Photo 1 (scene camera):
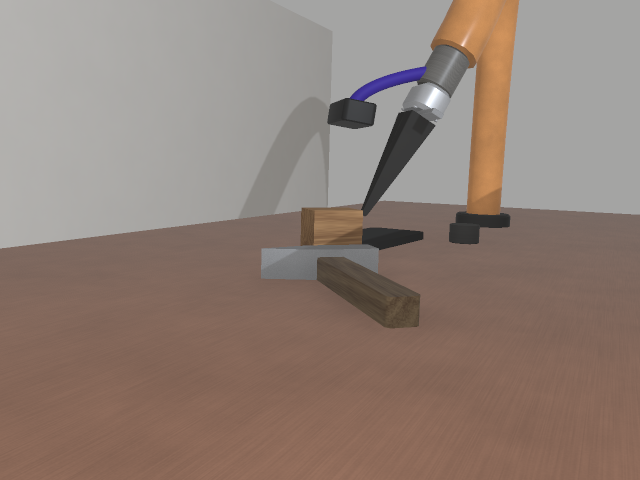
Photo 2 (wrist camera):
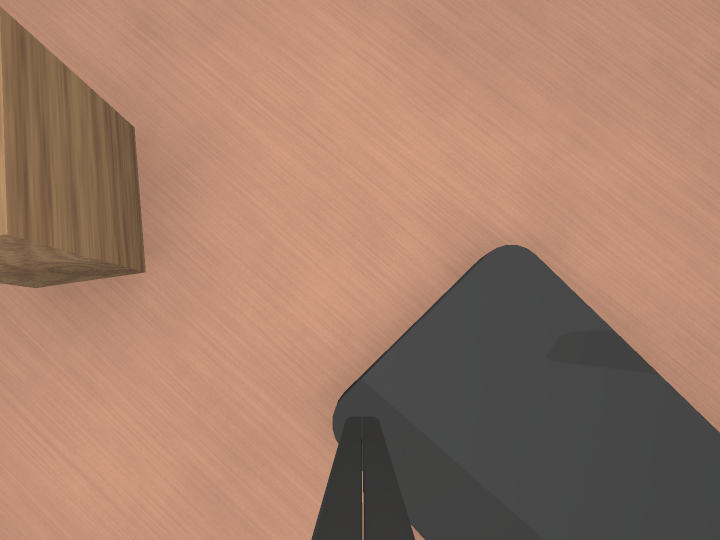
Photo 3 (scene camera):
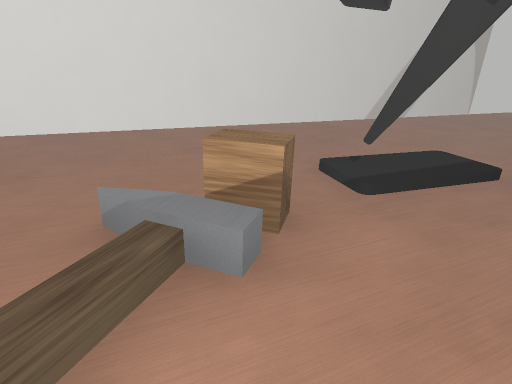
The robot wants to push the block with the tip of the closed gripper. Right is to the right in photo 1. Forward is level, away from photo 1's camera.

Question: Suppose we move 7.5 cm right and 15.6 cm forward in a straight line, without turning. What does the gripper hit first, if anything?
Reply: Nothing
